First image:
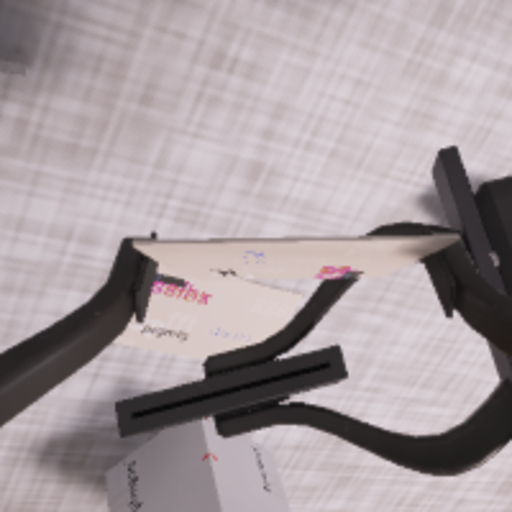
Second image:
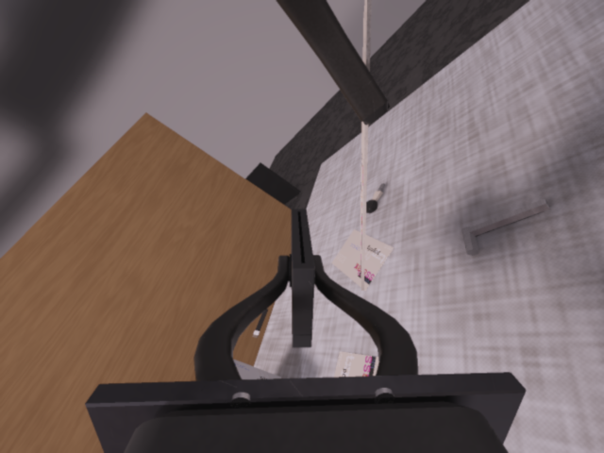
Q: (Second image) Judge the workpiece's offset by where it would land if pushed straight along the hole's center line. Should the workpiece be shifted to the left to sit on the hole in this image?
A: Yes
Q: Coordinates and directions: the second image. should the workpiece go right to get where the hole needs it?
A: no
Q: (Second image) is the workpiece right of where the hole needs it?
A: yes
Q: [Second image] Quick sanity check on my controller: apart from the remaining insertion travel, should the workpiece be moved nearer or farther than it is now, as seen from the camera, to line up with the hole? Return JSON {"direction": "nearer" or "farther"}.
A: {"direction": "farther"}
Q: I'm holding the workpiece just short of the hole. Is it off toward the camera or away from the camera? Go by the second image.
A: It's off toward the camera.
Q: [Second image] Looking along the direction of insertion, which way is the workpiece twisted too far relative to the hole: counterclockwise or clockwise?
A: clockwise
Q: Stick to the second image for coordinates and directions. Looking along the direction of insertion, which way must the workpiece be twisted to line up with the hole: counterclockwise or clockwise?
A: counterclockwise
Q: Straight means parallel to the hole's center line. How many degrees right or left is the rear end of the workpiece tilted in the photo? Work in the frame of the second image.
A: 5° left.
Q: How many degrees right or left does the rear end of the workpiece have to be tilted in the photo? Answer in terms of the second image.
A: 5° right.
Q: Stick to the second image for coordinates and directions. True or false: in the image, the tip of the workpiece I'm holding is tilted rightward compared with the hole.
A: True
